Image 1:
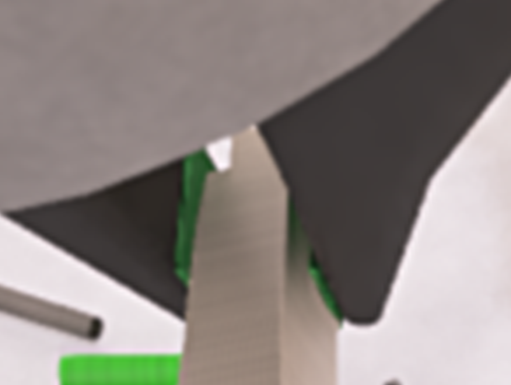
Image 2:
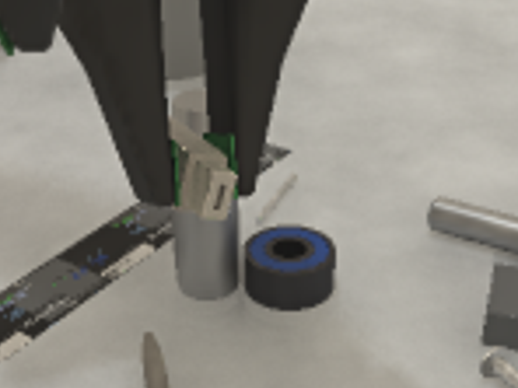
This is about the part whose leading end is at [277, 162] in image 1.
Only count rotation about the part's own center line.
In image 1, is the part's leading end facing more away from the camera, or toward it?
away

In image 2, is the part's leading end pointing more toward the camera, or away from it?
toward

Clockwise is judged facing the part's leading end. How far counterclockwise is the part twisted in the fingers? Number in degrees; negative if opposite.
-13
